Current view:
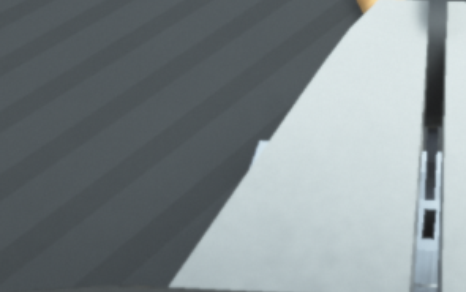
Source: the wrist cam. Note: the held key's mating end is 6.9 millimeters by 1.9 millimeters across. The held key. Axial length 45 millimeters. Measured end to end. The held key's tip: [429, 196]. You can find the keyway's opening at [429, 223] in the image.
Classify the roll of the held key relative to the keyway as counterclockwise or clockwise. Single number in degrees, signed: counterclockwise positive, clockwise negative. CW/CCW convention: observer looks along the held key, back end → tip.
2
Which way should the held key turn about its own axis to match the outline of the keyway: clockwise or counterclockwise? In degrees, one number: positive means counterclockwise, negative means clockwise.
-2
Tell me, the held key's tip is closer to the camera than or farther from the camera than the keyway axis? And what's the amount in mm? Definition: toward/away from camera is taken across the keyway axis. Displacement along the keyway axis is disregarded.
Closer, 3 mm
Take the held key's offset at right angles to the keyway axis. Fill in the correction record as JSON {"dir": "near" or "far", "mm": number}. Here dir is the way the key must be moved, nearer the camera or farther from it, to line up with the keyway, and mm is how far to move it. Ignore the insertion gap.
{"dir": "far", "mm": 3}
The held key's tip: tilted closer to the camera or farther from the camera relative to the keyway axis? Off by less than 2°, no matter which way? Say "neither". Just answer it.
Closer
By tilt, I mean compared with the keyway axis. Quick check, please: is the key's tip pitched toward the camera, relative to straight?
Yes
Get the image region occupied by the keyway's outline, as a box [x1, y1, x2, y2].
[421, 208, 436, 239]
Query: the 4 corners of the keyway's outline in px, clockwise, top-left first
[424, 208], [436, 209], [434, 239], [421, 238]
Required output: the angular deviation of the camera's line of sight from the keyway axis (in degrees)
42°
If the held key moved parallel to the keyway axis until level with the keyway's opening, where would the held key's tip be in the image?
[428, 236]
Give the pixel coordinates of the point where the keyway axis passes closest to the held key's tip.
[430, 184]
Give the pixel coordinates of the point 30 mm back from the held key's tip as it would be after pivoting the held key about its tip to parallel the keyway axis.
[433, 64]
